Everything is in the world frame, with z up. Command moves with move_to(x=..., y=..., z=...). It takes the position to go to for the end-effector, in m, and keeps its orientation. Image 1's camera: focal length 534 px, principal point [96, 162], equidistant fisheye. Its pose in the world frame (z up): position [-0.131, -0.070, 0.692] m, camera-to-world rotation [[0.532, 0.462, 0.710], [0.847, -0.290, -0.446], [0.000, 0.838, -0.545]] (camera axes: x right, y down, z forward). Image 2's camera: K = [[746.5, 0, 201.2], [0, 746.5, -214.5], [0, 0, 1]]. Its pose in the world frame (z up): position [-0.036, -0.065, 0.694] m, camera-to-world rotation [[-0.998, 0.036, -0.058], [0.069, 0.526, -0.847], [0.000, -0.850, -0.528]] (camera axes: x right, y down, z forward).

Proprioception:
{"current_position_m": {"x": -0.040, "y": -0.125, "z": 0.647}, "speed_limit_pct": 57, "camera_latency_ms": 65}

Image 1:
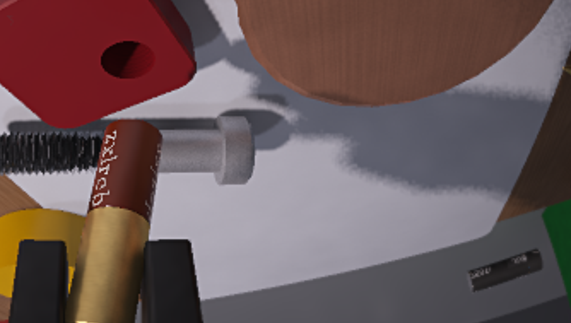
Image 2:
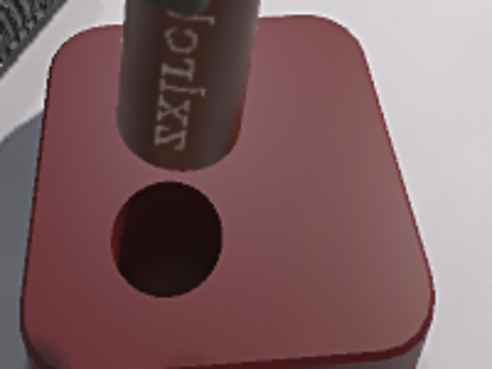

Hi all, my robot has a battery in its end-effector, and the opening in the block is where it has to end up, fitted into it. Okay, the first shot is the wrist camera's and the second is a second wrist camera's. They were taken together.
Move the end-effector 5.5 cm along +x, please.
move_to(x=0.015, y=-0.125, z=0.647)

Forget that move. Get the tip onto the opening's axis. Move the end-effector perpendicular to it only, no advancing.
move_to(x=-0.038, y=-0.127, z=0.647)
